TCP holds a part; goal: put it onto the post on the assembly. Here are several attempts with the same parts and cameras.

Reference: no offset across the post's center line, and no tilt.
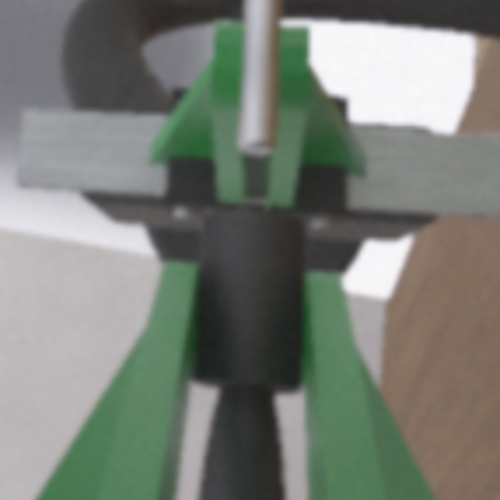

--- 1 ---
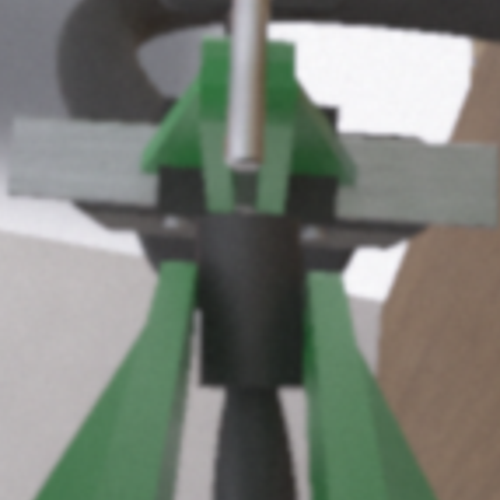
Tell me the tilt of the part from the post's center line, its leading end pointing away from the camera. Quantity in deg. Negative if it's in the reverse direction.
-3

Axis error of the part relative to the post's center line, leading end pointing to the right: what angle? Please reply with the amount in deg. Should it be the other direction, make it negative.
-4

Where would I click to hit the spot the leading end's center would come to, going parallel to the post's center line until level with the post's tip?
(250, 164)

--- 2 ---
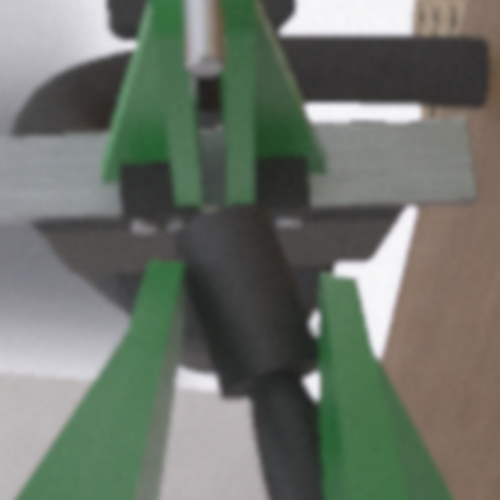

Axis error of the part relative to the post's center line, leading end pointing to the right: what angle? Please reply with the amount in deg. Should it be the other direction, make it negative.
-15

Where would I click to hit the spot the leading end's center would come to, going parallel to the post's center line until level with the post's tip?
(214, 122)

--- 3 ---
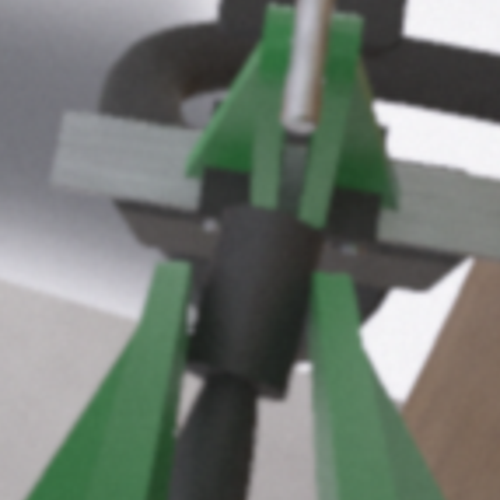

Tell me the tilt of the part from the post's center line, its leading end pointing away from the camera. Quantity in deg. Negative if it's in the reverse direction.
0

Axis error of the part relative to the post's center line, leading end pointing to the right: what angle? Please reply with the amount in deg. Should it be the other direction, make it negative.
+6

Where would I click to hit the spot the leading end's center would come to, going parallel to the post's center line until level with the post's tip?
(288, 124)

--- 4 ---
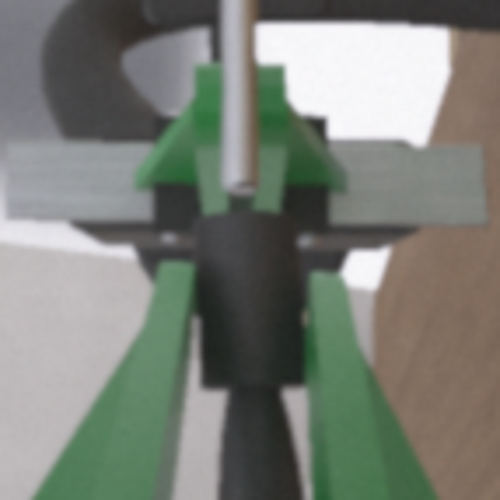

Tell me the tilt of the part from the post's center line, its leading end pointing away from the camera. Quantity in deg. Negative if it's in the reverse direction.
-1

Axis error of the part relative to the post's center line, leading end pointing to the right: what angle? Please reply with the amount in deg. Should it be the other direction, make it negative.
-3

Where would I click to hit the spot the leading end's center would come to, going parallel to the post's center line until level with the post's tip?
(244, 177)

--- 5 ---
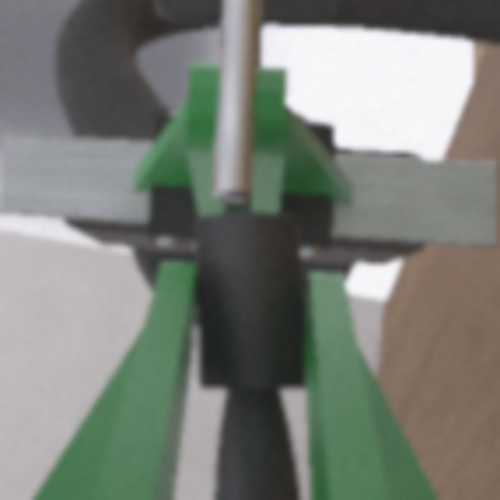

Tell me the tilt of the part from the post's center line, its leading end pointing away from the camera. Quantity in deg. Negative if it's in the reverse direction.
-4

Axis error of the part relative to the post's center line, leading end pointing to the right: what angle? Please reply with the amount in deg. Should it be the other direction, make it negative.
-5

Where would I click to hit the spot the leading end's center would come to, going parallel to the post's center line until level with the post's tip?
(247, 201)

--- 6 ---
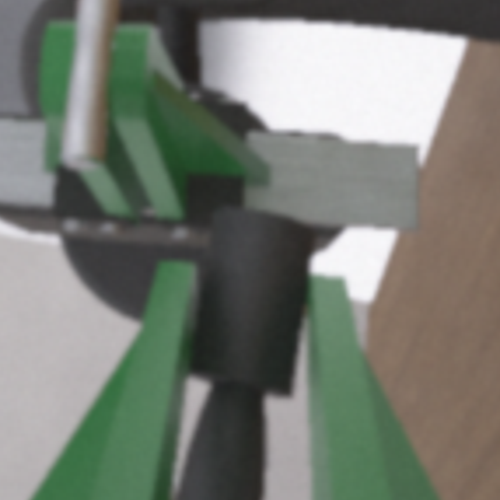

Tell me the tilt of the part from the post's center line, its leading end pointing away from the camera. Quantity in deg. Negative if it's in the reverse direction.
-1

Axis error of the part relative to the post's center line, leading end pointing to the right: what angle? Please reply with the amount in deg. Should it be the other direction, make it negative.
+7

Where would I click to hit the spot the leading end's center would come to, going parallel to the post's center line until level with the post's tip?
(266, 207)
